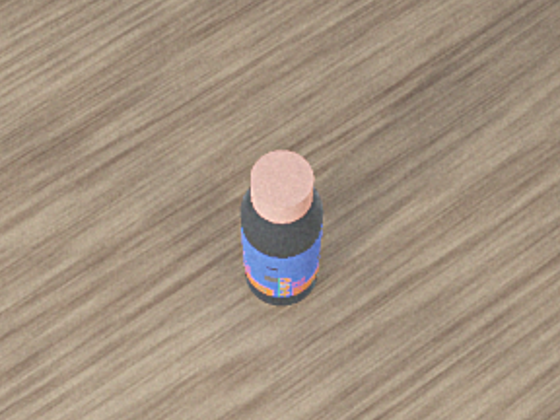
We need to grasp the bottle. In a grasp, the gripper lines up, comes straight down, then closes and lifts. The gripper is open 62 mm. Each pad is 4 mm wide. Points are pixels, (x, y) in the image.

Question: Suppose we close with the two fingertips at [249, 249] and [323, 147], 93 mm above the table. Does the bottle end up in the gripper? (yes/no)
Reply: yes
